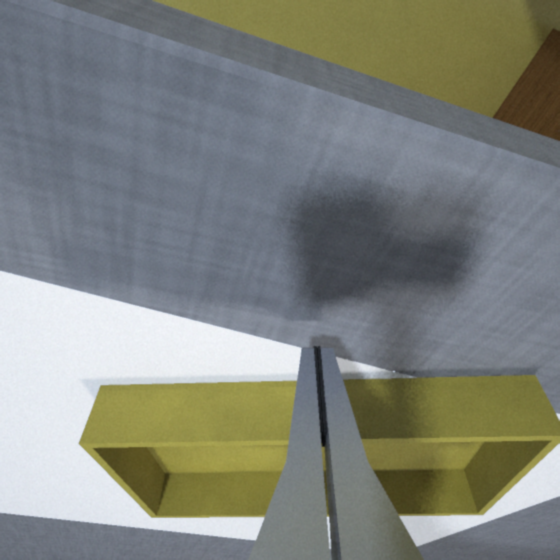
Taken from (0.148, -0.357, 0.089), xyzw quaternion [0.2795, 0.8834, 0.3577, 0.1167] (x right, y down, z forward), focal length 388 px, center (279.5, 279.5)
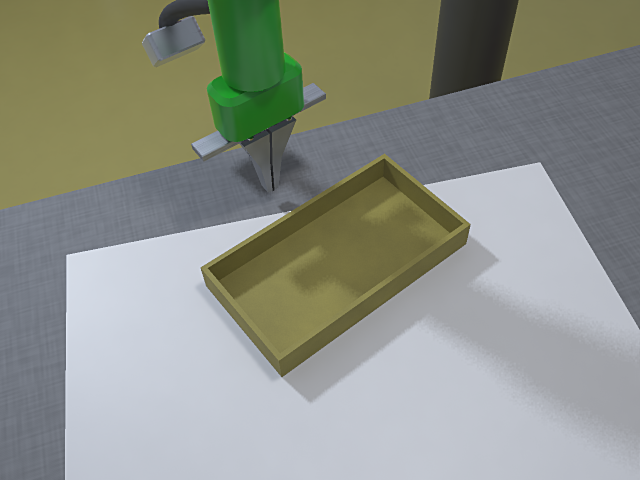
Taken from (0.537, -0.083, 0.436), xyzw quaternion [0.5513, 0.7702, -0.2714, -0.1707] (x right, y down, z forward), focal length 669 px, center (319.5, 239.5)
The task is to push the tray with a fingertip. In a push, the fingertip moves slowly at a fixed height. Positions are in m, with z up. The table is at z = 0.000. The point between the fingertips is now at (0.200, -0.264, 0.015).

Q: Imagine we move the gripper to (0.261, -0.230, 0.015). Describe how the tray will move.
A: It slides, and turns counterclockwise by about 15° (seen from above).

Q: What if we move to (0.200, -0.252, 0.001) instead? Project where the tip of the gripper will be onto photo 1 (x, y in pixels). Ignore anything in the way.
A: (330, 338)

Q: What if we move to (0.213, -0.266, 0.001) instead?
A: (279, 330)

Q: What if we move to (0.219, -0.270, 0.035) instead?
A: (253, 423)

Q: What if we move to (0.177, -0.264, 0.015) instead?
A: (380, 330)

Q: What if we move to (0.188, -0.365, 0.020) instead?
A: (40, 48)
